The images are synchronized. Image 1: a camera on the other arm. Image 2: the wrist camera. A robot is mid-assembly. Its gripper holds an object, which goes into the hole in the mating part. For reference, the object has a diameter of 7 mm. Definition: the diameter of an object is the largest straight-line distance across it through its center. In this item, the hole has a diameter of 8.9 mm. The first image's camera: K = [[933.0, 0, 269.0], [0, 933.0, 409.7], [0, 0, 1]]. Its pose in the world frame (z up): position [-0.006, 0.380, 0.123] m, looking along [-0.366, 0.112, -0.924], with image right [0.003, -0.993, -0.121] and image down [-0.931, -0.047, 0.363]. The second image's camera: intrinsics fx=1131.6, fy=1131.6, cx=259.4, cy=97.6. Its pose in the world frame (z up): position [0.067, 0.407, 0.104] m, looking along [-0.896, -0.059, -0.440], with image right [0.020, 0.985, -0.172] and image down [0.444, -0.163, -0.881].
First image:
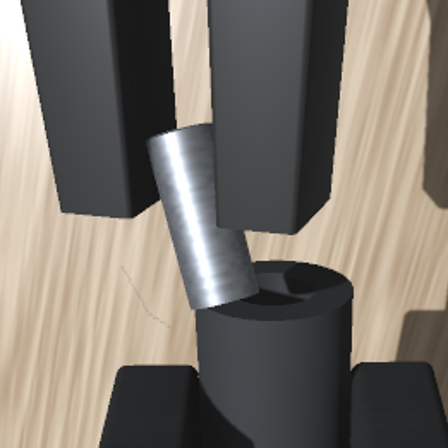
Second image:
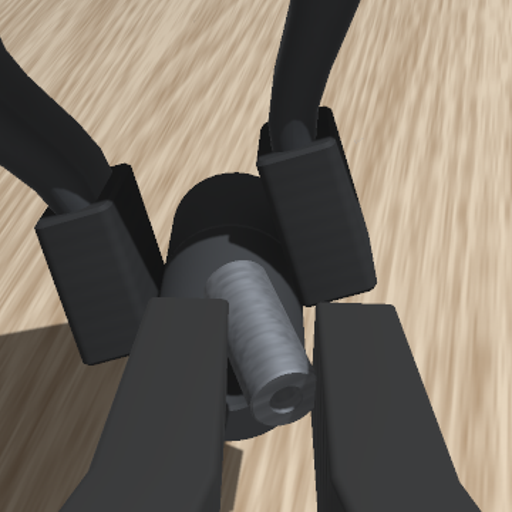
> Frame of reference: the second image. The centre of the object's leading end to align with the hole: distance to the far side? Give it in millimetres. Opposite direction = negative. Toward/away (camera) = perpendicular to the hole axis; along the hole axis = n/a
12
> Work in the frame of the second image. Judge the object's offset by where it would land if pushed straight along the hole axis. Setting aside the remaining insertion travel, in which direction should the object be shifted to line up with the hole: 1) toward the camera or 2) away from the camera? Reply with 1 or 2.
2
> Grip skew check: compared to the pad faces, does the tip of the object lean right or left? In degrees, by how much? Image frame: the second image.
18.2° left
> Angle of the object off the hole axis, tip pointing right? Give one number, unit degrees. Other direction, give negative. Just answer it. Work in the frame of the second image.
-18.5
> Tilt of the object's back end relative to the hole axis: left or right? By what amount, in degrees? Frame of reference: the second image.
18.5° right
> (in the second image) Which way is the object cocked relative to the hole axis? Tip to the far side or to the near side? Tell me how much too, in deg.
11.8° to the near side
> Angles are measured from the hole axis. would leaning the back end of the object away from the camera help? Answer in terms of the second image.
no
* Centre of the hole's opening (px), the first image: (273, 288)
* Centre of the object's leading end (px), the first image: (225, 300)
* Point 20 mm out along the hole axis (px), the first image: (271, 101)
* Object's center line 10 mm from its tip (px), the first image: (198, 198)
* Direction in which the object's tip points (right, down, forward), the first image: [0.24, 0.95, 0.20]
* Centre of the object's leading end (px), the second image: (236, 287)
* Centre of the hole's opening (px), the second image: (226, 373)
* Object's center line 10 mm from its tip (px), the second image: (265, 352)
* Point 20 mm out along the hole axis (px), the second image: (219, 490)
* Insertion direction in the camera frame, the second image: [0.00, -0.32, 0.95]
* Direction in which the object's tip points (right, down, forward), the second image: [-0.30, -0.49, 0.82]
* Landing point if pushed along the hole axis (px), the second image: (236, 271)
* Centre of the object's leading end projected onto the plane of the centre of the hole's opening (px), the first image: (226, 332)
